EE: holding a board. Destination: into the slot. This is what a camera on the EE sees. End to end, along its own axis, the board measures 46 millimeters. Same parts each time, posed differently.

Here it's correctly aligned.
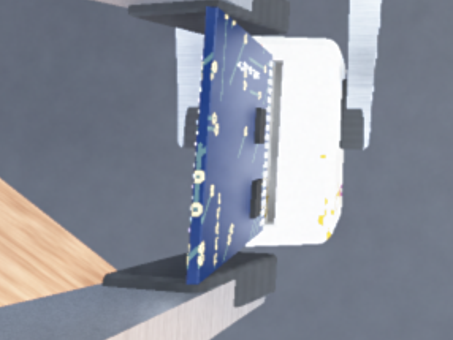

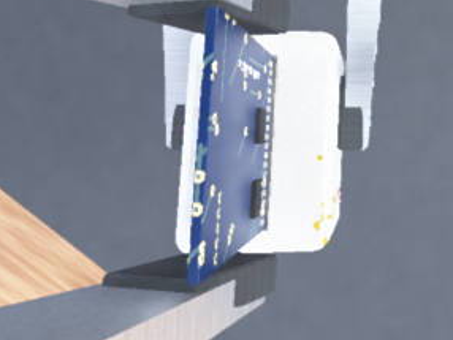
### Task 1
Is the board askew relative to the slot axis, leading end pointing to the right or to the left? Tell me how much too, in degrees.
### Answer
0°
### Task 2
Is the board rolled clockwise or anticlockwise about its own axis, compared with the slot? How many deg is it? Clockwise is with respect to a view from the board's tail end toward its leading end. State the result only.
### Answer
0°
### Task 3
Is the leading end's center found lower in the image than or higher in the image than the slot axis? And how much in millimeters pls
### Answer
0.0 mm
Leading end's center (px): (264,140)
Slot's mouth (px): (266,140)
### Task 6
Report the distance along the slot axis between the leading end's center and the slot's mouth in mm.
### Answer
Hard to tell from nearly end-on: probably 0 to 11 mm. A look from the side would help.

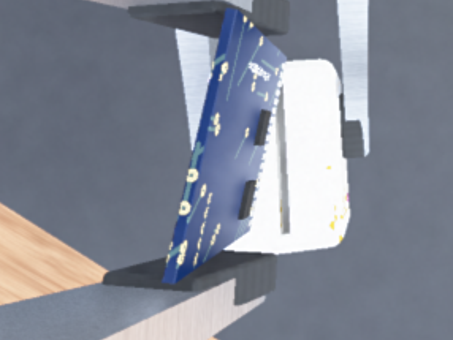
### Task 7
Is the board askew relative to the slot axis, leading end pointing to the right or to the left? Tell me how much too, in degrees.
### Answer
0°
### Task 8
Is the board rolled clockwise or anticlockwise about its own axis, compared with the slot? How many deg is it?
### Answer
Clockwise, 14°
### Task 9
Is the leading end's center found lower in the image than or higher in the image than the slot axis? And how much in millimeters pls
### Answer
Higher, 4.2 mm
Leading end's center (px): (265,141)
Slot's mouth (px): (281,157)
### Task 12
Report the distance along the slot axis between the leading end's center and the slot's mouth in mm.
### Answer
Hard to tell from nearly end-on: probably 17 to 34 mm. A look from the side would help.

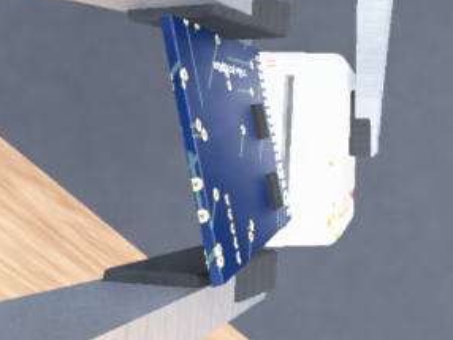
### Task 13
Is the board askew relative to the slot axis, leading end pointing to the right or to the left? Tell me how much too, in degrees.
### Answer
0°
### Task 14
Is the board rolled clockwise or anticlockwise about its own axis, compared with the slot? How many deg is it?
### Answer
Anticlockwise, 13°
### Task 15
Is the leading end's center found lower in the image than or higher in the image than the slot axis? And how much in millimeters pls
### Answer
Higher, 3.8 mm
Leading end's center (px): (271,134)
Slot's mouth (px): (285,149)
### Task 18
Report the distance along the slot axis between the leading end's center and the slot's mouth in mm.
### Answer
Hard to tell from nearly end-on: probably 15 to 32 mm. A look from the side would help.

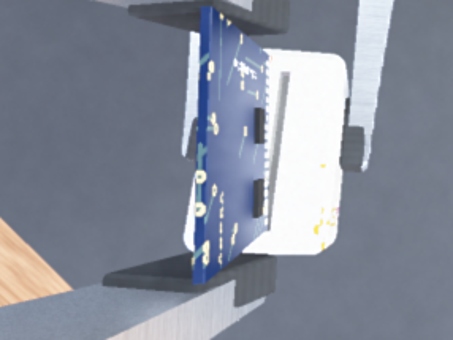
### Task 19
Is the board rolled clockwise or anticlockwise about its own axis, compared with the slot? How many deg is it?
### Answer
Anticlockwise, 5°
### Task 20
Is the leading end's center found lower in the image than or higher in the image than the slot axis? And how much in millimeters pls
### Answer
0.0 mm
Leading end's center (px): (264,140)
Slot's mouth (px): (274,148)
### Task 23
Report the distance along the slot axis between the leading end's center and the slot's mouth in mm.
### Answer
Hard to tell from nearly end-on: probably 8 to 23 mm. A look from the side would help.
